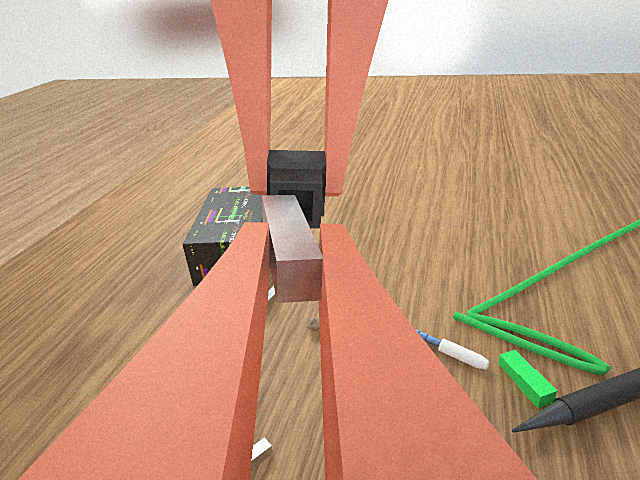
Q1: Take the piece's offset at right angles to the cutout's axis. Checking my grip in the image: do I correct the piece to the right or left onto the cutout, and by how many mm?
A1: Right, 5 mm
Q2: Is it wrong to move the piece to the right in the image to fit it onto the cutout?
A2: No
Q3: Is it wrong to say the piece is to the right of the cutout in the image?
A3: Yes
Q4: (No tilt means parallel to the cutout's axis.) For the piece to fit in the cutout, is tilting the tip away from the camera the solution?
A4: No
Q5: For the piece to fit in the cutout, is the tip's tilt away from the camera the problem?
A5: Yes
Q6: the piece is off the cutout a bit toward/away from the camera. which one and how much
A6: toward, 1 mm
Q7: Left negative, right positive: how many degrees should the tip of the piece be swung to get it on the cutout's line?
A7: 8°
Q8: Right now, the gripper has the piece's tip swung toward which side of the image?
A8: Left
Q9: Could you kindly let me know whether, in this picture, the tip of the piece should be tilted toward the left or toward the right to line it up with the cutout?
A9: The tip should be tilted toward the right.
